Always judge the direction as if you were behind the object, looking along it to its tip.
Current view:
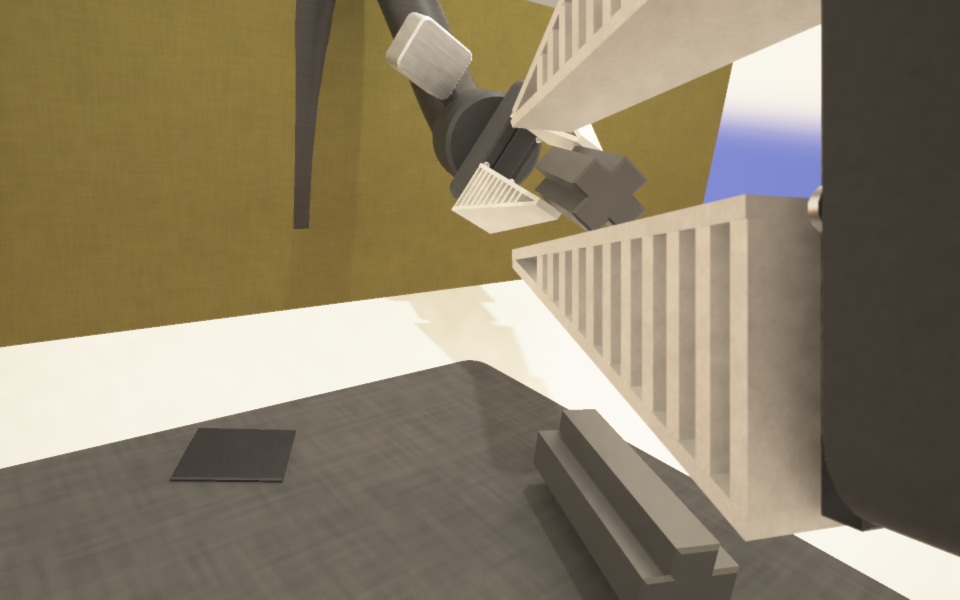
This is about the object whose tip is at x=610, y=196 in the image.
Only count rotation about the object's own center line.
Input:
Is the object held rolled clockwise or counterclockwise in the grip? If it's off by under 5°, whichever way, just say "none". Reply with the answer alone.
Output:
counterclockwise
